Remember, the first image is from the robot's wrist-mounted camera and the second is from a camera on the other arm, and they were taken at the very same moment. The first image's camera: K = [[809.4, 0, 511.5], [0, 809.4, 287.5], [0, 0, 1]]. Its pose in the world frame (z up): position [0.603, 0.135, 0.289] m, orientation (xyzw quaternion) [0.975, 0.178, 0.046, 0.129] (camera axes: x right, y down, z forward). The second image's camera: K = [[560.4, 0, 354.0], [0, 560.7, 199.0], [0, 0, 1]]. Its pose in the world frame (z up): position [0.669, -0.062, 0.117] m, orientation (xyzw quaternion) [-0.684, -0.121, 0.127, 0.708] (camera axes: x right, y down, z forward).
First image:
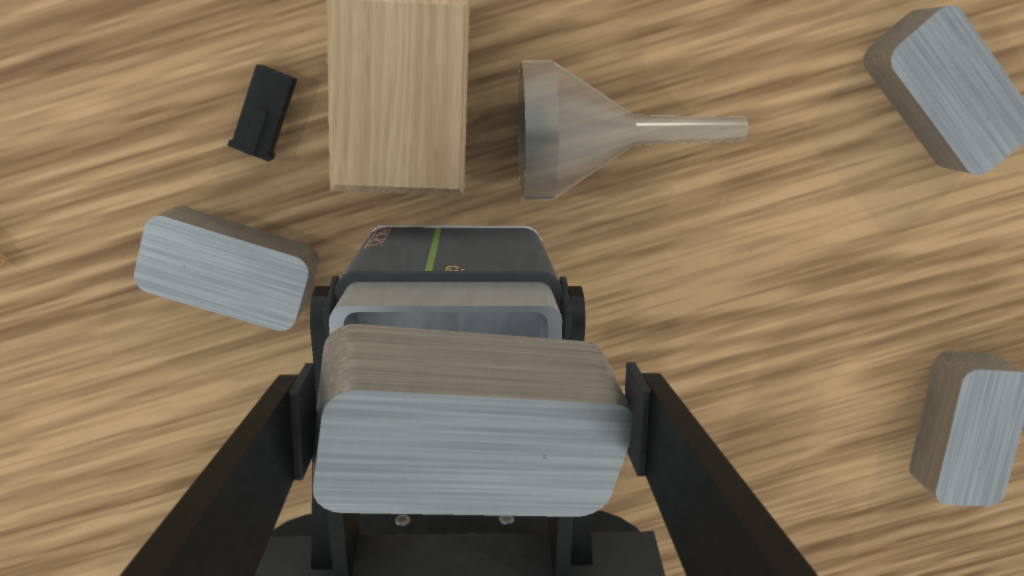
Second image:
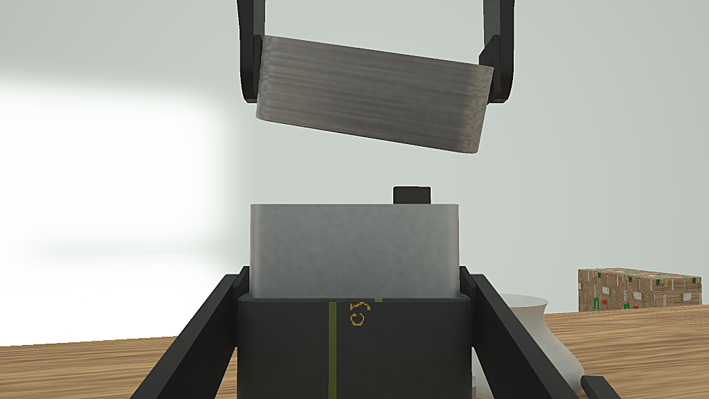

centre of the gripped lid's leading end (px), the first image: [462, 389]
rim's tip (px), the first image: [446, 355]
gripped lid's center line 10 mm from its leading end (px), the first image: [469, 422]
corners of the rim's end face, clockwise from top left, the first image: [328, 306], [562, 306], [559, 403], [332, 404]
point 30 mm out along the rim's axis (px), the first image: [441, 408]
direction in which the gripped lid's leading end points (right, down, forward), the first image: [-0.18, -0.51, 0.84]
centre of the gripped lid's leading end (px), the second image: [369, 131]
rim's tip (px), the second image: [354, 206]
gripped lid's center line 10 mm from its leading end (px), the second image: [374, 92]
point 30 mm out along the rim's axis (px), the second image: [354, 91]
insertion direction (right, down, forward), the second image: [0.00, 1.00, -0.06]
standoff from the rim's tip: 19.3 mm
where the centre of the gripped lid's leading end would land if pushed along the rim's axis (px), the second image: [369, 206]
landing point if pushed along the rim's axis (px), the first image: [463, 357]
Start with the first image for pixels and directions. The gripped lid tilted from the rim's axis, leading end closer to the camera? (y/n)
yes
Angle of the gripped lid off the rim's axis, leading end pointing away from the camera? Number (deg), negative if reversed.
-16
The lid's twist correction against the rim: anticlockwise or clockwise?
The twist correction is anticlockwise.
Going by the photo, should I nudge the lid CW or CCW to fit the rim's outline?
Nudge it 9° CCW.
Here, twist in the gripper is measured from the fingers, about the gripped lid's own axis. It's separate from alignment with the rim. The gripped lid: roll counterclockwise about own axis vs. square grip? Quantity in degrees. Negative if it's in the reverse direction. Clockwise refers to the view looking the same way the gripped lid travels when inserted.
-11
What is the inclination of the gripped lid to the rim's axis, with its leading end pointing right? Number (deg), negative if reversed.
-9
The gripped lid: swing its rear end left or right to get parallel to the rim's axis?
left
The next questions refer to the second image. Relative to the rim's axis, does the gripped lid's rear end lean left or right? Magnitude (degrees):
8° right
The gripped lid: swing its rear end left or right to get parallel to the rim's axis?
left
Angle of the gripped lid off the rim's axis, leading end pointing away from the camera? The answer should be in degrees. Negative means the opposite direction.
17
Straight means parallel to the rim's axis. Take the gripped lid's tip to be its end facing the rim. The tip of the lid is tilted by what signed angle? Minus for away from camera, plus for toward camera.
-17°
